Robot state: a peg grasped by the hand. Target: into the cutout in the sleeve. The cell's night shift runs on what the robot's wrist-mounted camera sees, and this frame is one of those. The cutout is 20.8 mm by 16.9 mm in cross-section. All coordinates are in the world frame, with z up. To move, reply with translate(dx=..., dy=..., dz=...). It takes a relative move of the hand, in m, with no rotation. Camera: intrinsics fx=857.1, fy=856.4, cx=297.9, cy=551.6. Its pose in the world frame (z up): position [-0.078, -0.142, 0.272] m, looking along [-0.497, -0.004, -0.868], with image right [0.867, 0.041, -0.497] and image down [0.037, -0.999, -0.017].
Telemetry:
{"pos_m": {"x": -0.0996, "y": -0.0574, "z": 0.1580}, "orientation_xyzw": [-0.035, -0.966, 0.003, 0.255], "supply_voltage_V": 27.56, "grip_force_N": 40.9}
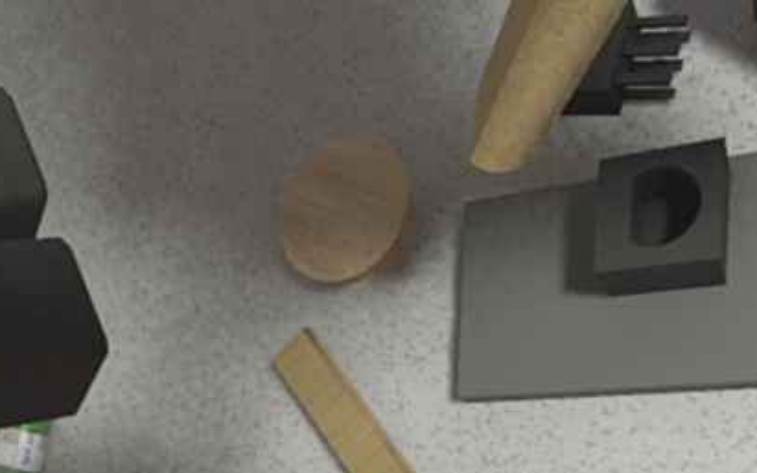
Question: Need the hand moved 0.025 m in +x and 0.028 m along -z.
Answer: translate(dx=0.0250, dy=0.0000, dz=-0.0280)
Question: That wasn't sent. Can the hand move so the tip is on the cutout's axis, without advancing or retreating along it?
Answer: translate(dx=0.0208, dy=0.0058, dz=0.0000)
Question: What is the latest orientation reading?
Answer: [-0.035, -0.966, 0.003, 0.255]
